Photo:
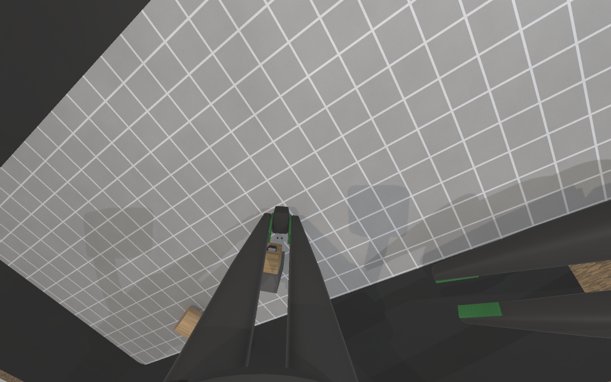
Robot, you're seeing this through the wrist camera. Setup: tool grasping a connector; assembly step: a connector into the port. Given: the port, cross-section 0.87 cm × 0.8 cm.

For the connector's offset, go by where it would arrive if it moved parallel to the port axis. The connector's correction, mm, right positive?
-6 mm

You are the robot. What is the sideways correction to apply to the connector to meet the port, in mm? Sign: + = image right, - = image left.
-6 mm

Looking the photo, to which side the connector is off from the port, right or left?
Right
